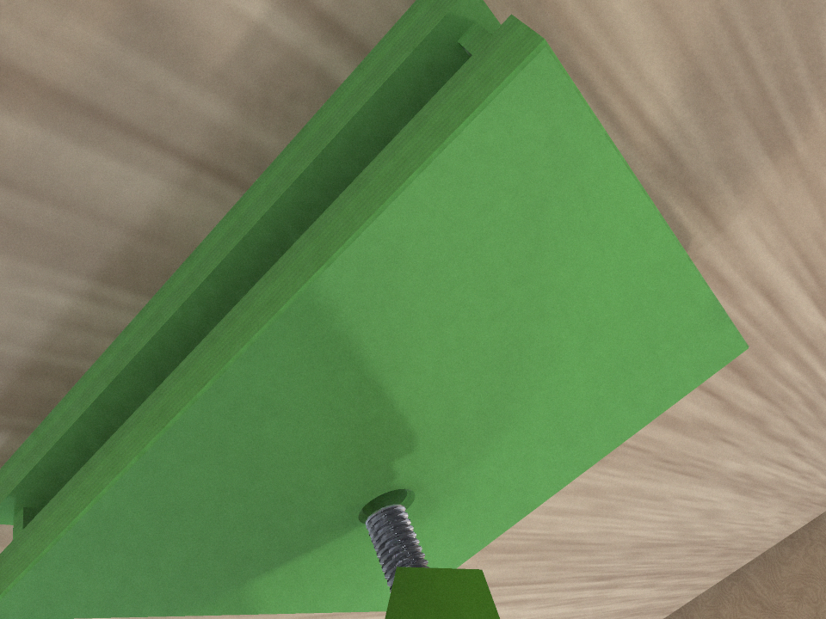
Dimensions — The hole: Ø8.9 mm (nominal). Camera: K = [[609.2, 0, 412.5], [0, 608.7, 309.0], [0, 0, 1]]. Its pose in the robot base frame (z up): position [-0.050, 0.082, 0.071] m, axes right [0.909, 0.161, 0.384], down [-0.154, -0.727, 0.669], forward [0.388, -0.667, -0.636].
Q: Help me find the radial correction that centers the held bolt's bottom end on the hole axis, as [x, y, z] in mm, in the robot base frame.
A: [0.9, 0.1, 0.0]

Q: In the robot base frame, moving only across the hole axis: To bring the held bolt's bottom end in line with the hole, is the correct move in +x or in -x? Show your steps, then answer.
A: Move right ≈ 0.9 mm, along [0.95, 0.31, 0.00]
Move away from the camera ≈ 0.2 mm, along [0.31, -0.95, 0.00]
x: 0.9 × 0.95 + 0.2 × 0.31 = 0.9 mm
So: +x

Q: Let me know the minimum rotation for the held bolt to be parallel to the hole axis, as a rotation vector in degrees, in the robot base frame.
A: [-2, 0, 0]

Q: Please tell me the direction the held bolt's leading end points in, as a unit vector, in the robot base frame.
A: [-0.01, 0.04, -1.00]

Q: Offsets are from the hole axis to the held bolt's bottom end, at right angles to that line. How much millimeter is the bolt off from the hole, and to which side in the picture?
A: 0.9 mm to the left

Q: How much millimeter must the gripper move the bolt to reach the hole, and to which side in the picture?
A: 0.9 mm to the right

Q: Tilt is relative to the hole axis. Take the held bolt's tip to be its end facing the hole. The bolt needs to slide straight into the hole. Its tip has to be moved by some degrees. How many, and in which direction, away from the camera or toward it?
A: 2 degrees, away from the camera.

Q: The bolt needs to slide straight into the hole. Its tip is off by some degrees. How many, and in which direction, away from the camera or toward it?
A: 2 degrees, toward the camera.
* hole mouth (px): [387, 507]
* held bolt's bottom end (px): [384, 514]
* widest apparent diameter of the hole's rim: 49 px
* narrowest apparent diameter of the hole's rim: 21 px
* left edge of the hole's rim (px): [364, 517]
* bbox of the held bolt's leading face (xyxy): [364, 502, 404, 525]
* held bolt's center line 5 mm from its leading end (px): [394, 539]
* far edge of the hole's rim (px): [390, 516]
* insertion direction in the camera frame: [-0.38, -0.67, 0.64]
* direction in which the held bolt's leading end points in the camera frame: [-0.38, -0.70, 0.60]
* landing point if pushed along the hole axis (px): [382, 508]
